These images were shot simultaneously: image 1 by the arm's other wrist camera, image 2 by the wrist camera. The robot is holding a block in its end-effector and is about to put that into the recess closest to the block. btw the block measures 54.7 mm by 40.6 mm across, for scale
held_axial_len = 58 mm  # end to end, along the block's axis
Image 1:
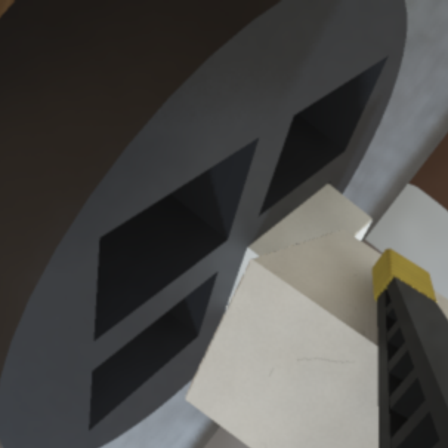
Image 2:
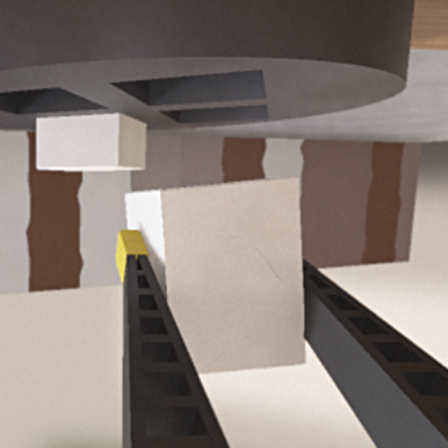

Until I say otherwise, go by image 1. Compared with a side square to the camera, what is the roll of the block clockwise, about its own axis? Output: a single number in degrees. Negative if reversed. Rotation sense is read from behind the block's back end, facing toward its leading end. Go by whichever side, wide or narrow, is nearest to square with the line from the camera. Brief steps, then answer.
Across its leading end, its midline runs from (240,361) to (301,242)
Square to the camera, that would run from (227,365) to (311,244)
So it's rolled about 27° counterclockwise
Final answer: -27
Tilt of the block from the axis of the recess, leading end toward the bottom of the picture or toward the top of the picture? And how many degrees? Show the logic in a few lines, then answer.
Leading end at (269,305)
30 mm back along its center line: (361,369)
If it were straight, that would be at (357,375)
The difference has a component of 7.4 px toward the top of the picture
At about 3.81 px/mm, that's 7.4 / 3.81 = 1.9 mm
Its back end leans asin(1.9 / 30) = 4° that way, so its leading end points toward the bottom of the picture
Final answer: down, 4 degrees
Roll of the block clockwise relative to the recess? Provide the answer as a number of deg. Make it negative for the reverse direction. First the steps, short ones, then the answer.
Across its leading end, its midline runs from (240,361) to (301,242)
Matched to the recess, that would run from (257,347) to (283,253)
So it's rolled about 25° clockwise
Final answer: 25
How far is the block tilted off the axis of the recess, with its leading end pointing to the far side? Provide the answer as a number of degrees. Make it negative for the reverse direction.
5
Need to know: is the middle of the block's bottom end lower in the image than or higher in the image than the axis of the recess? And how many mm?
higher, 1.9 mm
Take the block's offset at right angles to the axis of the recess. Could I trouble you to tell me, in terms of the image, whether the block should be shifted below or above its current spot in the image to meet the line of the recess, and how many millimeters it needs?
Below, 1.9 mm
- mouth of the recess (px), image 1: (176,239)
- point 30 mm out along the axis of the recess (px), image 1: (261,307)
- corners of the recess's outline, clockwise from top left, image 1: (99,237), (259,136), (227,240), (93,341)
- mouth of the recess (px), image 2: (194,91)
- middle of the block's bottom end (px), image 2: (198,185)
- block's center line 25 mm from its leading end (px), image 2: (203,257)
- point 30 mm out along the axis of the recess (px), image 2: (191,181)
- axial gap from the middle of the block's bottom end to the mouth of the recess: 31.5 mm
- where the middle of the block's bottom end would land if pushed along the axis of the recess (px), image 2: (202,91)
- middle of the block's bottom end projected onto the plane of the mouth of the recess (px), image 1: (179,232)
